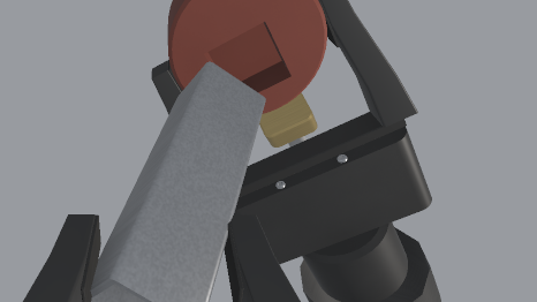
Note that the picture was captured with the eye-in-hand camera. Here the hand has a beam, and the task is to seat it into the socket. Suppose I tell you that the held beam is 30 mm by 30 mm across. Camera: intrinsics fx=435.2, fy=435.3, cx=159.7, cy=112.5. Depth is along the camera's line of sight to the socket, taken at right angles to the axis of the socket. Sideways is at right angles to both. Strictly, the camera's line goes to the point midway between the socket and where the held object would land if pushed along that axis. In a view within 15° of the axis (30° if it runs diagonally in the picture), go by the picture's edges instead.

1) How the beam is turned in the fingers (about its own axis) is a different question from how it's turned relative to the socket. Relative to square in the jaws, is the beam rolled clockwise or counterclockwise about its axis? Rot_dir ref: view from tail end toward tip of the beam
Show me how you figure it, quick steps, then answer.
Across its tip, its midline runs from [191, 80] to [247, 117]
Square in the fingers, that would run from [187, 91] to [253, 107]
So it's rolled about 27° clockwise
Final answer: clockwise
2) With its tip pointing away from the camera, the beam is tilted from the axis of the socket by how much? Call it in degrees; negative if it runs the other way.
-9
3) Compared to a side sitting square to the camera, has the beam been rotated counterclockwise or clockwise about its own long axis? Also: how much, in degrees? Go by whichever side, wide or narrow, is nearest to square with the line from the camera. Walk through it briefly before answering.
Across its tip, its midline runs from [191, 80] to [247, 117]
Square to the camera, that would run from [187, 87] to [252, 111]
So it's rolled about 17° clockwise
Final answer: 17° clockwise
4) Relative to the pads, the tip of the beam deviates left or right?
right
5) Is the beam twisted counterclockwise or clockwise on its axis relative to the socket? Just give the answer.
counterclockwise
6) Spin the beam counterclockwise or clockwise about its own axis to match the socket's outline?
clockwise
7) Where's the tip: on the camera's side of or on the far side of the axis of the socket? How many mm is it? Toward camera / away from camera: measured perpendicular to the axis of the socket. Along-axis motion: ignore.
3.2 mm to the far side
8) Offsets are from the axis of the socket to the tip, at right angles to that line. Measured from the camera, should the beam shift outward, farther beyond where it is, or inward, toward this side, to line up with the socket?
Inward
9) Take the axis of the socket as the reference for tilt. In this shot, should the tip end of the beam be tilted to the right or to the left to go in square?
It should be tilted to the left.
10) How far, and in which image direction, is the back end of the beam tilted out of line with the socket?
24° to the left
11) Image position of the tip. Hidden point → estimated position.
[219, 99]
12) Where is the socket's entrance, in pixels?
[248, 65]
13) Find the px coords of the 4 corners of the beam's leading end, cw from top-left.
[208, 59], [268, 99], [229, 133], [175, 99]
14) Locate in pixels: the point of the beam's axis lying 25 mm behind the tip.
[203, 139]
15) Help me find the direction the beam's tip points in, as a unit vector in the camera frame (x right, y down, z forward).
[0.34, -0.67, 0.65]
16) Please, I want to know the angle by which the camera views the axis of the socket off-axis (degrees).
24
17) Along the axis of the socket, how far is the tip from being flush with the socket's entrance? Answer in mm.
17.5 mm
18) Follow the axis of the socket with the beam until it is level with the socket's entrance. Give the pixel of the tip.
[215, 82]
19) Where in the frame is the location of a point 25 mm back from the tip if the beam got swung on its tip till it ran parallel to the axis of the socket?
[226, 127]
